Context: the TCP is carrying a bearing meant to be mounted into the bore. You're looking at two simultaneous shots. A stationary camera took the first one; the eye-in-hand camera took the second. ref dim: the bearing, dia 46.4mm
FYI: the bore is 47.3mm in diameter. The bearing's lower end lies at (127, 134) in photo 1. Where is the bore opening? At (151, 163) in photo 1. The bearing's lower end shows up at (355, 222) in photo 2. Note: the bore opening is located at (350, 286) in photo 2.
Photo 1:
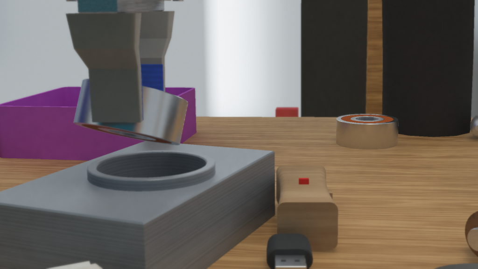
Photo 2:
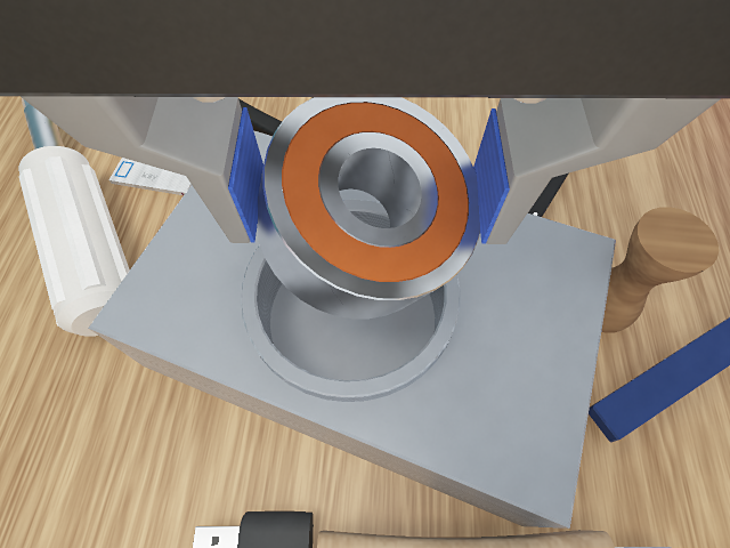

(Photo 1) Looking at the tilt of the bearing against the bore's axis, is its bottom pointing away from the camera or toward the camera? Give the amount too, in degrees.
toward, 15°
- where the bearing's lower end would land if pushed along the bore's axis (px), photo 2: (356, 250)
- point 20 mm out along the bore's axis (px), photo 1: (149, 118)

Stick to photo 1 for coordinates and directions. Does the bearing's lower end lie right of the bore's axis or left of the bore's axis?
left
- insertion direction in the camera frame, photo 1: [0.02, 0.98, 0.19]
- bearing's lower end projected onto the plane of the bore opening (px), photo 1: (128, 162)

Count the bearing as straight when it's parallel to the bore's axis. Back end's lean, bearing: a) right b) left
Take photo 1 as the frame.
a

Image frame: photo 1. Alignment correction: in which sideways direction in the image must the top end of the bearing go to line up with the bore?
Left
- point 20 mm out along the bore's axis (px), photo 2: (347, 244)
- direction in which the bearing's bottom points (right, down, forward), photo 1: [-0.19, 0.98, -0.10]

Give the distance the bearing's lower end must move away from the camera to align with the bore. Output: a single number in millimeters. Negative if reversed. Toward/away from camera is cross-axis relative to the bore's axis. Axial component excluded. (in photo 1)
-3.5

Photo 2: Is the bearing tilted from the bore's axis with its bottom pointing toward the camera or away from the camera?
away
